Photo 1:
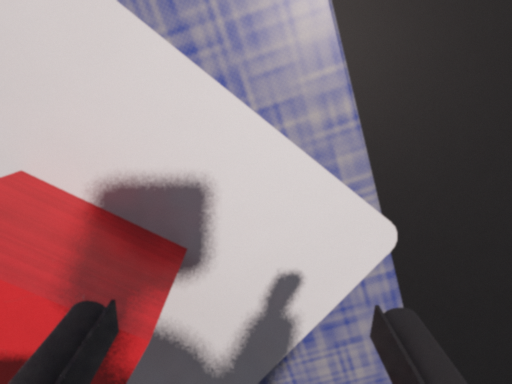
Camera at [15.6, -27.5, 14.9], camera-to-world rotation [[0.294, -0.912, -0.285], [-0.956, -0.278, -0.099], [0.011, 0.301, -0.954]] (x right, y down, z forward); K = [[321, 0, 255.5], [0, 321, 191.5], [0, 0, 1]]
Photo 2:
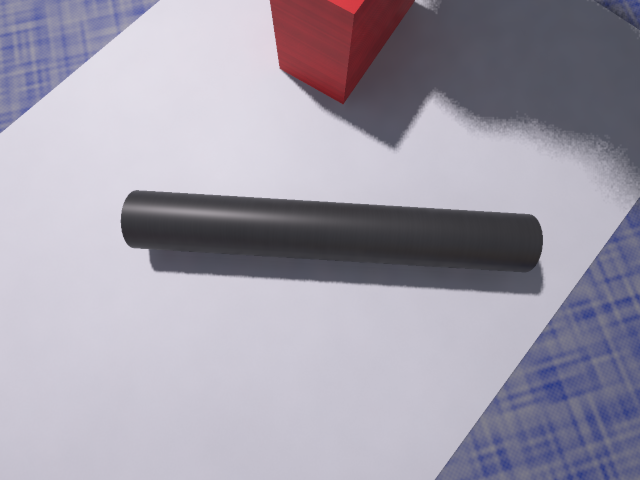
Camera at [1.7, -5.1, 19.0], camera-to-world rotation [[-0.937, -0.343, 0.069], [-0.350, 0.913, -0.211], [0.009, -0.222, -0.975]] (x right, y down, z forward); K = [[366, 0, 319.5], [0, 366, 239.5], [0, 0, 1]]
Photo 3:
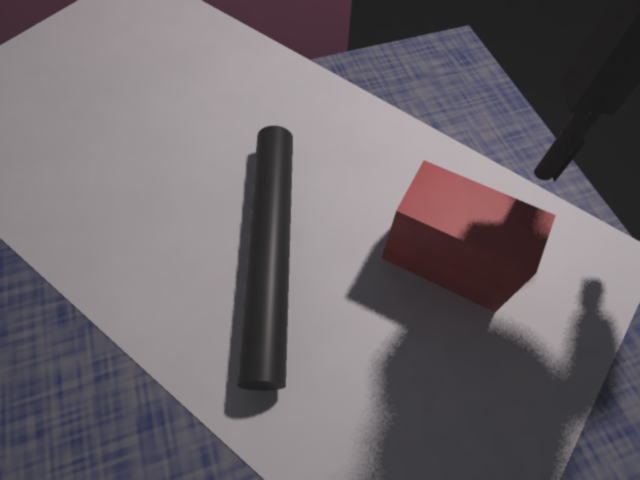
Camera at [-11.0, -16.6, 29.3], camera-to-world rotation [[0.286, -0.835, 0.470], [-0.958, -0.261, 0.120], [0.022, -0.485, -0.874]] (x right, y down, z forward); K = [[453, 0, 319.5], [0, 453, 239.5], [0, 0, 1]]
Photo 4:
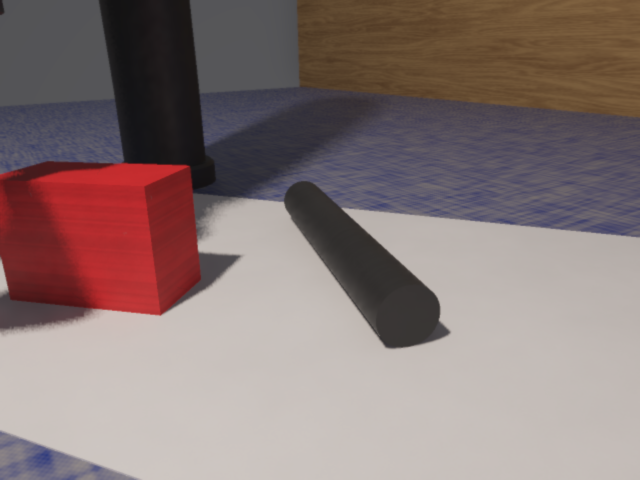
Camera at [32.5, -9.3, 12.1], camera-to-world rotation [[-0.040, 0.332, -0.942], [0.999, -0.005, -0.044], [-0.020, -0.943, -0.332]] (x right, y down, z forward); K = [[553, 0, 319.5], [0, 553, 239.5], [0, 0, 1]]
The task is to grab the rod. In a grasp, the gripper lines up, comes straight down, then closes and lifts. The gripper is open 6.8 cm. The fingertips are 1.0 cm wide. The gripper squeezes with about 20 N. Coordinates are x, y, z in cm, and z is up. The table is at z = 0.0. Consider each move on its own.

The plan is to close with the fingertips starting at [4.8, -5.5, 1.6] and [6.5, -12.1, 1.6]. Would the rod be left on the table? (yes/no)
no

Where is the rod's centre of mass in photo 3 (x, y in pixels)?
[269, 243]

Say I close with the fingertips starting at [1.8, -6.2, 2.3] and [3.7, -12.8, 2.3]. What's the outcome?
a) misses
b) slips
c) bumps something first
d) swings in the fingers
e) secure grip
b

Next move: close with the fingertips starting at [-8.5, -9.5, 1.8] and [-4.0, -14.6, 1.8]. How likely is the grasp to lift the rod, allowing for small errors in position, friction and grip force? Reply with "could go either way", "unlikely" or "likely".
could go either way

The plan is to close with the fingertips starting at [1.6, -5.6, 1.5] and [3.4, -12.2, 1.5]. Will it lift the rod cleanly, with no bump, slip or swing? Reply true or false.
true

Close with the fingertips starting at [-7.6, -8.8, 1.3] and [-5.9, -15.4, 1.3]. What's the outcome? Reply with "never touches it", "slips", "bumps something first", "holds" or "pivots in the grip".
holds

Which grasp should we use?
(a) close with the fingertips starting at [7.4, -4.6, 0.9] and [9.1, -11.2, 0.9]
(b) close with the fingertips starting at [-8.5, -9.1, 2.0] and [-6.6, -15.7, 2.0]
(a)

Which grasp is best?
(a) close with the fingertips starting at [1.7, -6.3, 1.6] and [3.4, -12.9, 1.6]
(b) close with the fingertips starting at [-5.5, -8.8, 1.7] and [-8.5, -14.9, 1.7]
(a)
